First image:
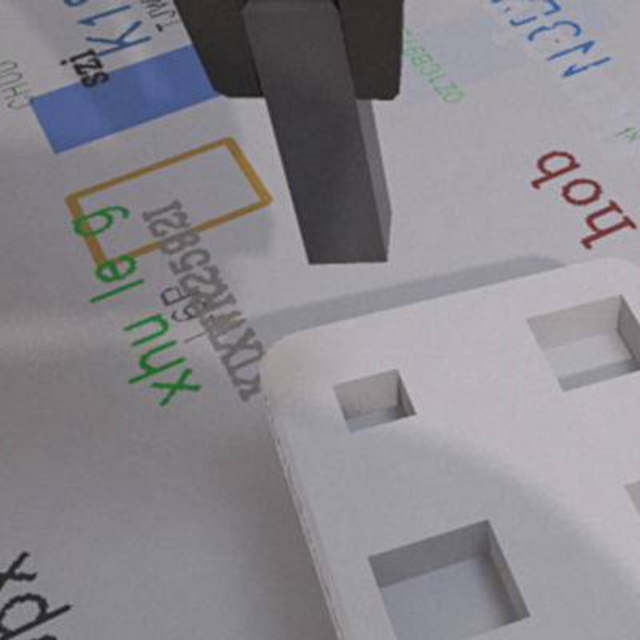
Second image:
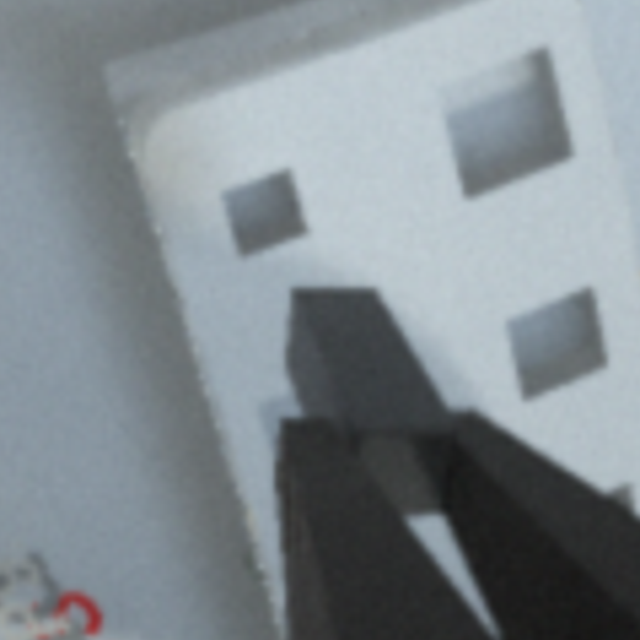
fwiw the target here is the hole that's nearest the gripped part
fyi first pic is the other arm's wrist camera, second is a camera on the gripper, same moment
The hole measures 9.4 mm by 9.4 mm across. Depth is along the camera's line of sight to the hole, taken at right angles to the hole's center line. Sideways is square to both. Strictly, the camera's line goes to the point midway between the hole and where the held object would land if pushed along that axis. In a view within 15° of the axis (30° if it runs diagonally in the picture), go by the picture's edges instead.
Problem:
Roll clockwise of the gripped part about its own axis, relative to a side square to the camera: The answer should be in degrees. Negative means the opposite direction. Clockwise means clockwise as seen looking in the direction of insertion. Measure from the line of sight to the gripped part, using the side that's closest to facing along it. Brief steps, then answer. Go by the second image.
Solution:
Across its leading end, its midline runs from (292, 325) to (364, 323)
Square to the camera, that would run from (295, 341) to (361, 307)
So it's rolled about 28° clockwise
Final answer: +28

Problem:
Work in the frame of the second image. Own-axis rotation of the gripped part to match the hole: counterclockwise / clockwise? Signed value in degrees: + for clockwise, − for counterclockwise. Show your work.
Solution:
Across its leading end, its midline runs from (292, 325) to (364, 323)
Matched to the hole, that would run from (293, 336) to (363, 312)
So it's rolled about 19° clockwise
Final answer: -19

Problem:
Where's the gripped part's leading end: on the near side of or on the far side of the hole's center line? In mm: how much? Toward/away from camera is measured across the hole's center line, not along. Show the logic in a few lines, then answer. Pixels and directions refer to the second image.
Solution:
The second image: leading end at (328, 324), hole at (265, 213)
The first image: leading end at (352, 241), hole at (374, 400)
Let g be the gap along the axis, d the offset away from the second image's camera, and s the offset to the right in the second image
s ≈ -0.4 mm
In the second image it looks 13.8 mm out along the axis: 0.36 g + 0.93 d = 13.8
In the first image it looks 19.1 mm out along the axis: 0.67 g - 0.69 d + 0.28 s = 19.1
Solving: g = 31.4 mm, d = 2.7 mm
Final answer: Far side, 2.7 mm

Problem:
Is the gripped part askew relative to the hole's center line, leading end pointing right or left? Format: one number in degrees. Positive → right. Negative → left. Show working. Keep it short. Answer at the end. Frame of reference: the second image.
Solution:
Leading end at (328, 324)
30 mm back along its center line: (392, 457)
If it were straight, that would be at (405, 452)
The difference has a component of 13.1 px left
At about 11.75 px/mm, that's 13.1 / 11.75 = 1.1 mm
Its rear end leans asin(1.1 / 30) = 2° that way, so its leading end points right
Final answer: +2
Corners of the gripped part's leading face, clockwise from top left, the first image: (321, 220), (387, 218), (383, 262), (315, 264)
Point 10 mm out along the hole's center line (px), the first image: (365, 350)
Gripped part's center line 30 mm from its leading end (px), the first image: (301, 13)
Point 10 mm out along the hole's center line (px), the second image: (280, 239)
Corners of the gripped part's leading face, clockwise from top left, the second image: (295, 291), (367, 289), (360, 357), (289, 359)
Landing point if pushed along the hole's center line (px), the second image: (272, 231)
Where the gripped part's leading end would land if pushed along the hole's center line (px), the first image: (381, 412)

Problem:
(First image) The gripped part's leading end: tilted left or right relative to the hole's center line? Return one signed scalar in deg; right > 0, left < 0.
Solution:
+2
